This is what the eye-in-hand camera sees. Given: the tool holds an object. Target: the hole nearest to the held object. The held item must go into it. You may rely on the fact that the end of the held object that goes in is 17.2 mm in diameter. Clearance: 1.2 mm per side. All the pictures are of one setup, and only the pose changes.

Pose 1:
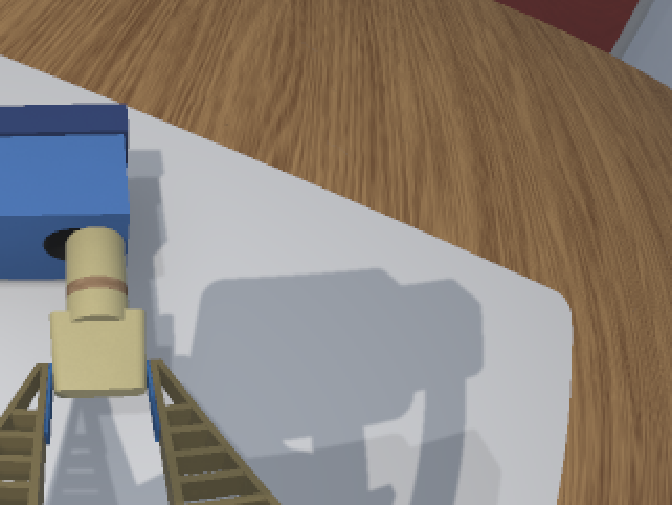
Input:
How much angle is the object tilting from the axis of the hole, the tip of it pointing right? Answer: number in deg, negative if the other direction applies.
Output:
0

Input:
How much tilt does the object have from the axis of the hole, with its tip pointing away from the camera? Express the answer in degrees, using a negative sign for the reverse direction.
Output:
0

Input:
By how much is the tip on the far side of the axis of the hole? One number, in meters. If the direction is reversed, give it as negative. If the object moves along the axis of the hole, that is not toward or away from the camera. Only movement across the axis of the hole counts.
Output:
-0.0036

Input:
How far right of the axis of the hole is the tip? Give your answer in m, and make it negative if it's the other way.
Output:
0.0061

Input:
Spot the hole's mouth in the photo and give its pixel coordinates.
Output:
(75, 245)

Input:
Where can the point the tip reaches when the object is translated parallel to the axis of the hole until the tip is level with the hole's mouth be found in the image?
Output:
(95, 239)

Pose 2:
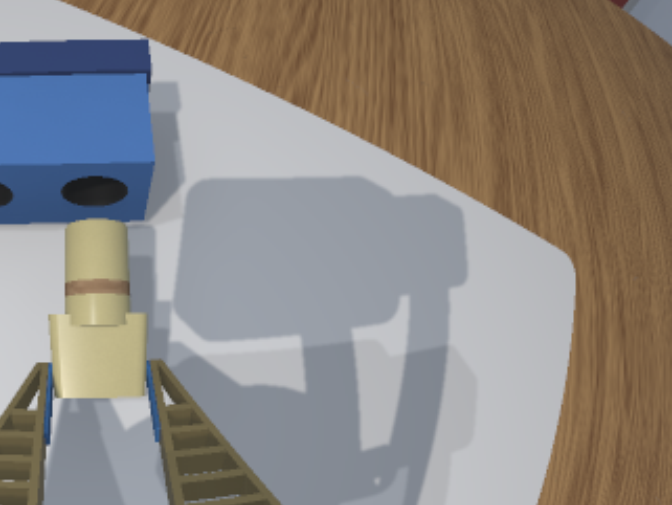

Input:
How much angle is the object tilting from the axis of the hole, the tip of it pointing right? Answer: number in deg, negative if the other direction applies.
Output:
1

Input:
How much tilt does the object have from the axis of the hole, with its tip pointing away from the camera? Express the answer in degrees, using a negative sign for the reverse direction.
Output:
-8

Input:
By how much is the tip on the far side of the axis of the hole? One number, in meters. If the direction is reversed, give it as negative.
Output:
-0.0026

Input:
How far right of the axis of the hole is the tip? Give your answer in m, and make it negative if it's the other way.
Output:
0.0002

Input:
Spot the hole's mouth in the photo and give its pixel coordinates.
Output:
(94, 192)

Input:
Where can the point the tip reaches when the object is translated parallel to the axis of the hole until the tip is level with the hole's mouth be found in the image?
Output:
(95, 188)

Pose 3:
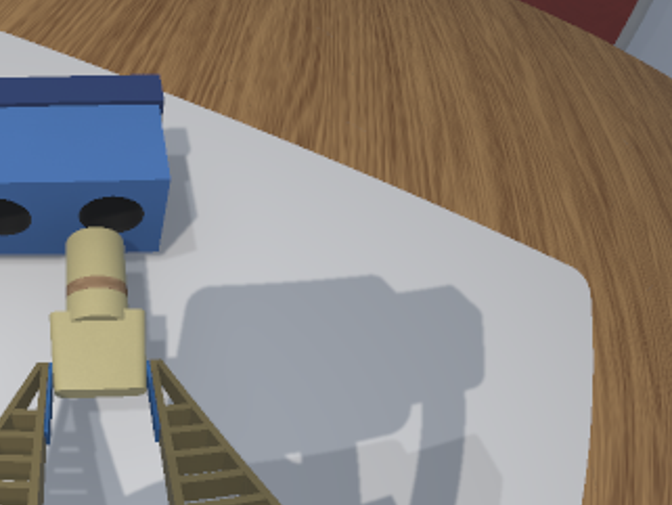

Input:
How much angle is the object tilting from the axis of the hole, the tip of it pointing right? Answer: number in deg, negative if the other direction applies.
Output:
0

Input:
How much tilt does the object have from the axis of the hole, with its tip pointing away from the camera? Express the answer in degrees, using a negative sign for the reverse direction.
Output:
0

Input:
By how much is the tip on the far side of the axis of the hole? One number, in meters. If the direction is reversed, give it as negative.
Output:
0.0047

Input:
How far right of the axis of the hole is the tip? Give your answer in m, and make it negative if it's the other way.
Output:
-0.0052

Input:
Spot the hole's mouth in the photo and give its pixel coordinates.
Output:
(111, 216)

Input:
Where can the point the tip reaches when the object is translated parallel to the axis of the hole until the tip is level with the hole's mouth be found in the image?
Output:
(94, 225)

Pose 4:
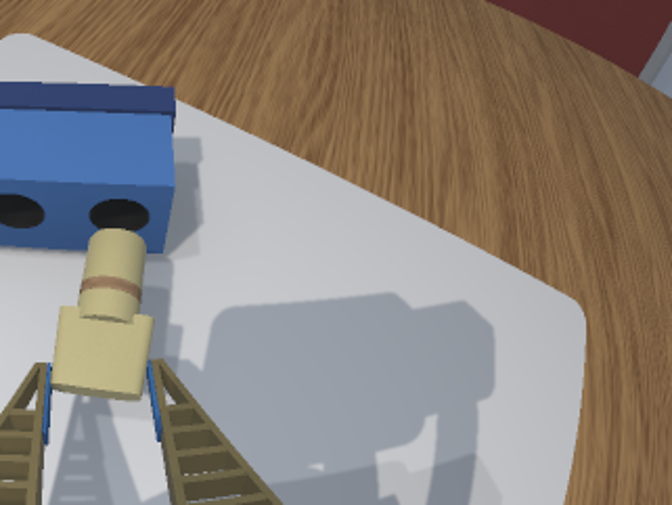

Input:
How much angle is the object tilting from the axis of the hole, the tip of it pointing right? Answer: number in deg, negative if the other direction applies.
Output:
5

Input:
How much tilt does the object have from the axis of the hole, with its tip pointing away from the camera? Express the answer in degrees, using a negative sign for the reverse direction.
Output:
0

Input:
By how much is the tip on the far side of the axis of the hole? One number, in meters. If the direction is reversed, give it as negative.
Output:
-0.0040

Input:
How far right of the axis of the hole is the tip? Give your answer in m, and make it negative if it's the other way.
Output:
-0.0001

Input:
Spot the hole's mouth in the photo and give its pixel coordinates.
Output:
(119, 216)

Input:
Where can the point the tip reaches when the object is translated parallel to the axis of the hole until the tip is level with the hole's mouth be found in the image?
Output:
(119, 209)

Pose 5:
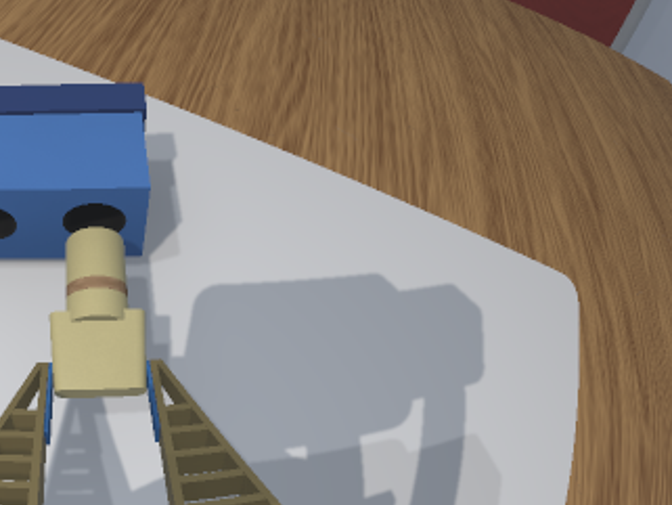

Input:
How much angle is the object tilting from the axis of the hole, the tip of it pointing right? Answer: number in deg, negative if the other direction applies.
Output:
0

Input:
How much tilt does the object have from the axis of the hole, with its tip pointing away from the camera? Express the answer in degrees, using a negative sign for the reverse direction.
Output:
0

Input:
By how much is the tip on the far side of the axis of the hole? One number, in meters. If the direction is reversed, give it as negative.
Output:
0.0003

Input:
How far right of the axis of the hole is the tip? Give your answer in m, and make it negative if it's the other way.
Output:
0.0000

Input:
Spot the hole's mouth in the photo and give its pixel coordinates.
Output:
(94, 222)

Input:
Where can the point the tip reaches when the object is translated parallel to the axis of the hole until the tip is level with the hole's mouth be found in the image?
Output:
(94, 222)

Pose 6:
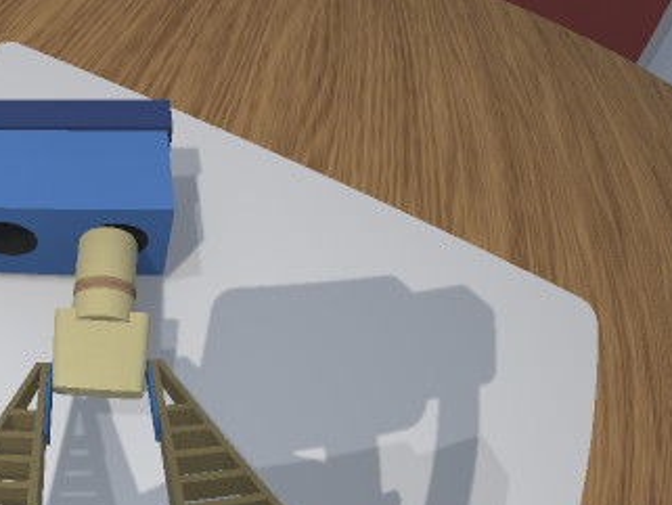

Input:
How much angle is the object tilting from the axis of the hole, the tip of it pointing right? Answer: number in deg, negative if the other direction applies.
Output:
3

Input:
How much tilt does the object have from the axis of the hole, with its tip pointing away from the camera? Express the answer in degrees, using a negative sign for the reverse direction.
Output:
0

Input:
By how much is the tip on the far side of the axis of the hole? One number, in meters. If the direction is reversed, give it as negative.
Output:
-0.0018

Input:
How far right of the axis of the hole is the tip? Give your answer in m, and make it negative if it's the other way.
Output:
-0.0024

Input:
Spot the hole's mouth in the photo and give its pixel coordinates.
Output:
(116, 241)

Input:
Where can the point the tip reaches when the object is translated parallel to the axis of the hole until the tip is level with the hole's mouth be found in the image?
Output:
(108, 238)

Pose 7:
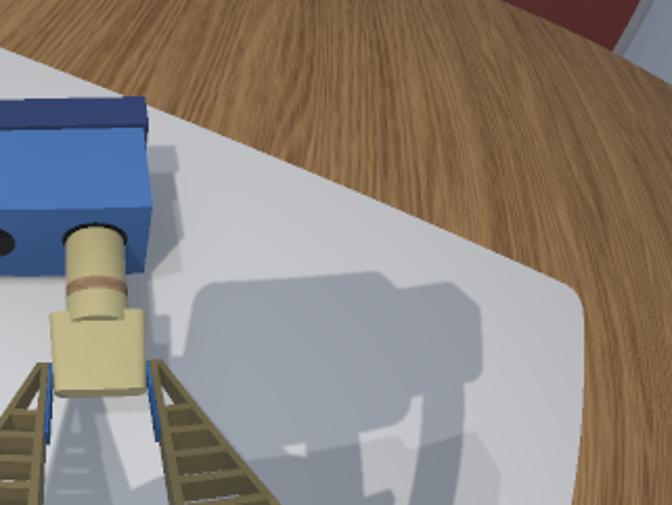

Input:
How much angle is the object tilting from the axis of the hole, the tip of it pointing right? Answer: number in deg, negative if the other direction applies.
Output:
0

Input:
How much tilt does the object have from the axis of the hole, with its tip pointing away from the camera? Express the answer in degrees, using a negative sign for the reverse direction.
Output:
0

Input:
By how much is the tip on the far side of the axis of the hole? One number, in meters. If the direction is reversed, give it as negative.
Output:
0.0000

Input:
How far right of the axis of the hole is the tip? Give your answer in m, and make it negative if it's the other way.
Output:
0.0000

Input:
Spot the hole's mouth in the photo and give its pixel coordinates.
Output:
(94, 240)

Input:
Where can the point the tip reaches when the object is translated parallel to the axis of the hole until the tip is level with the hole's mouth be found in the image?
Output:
(94, 240)

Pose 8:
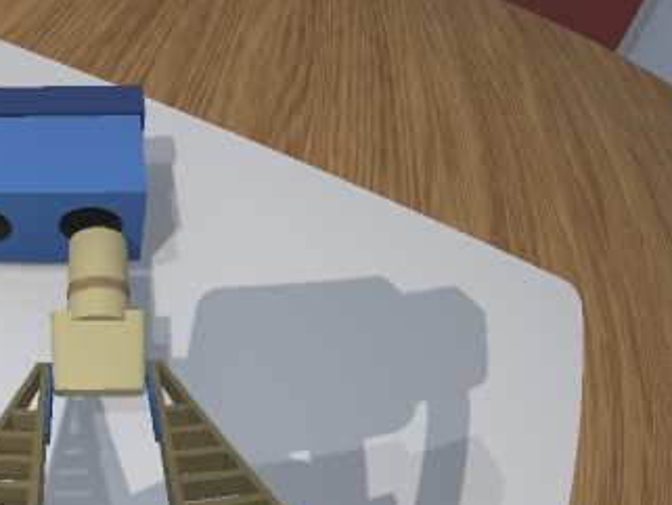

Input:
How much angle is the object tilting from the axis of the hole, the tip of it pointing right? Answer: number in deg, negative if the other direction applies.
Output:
1

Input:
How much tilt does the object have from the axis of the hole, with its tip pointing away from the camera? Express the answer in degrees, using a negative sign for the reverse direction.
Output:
0

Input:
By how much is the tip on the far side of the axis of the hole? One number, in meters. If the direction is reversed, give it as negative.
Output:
0.0016

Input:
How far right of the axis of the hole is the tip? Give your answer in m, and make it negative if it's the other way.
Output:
0.0021

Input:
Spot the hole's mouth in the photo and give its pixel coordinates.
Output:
(90, 226)

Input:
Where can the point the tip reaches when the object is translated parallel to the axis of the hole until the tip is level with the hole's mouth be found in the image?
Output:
(97, 229)
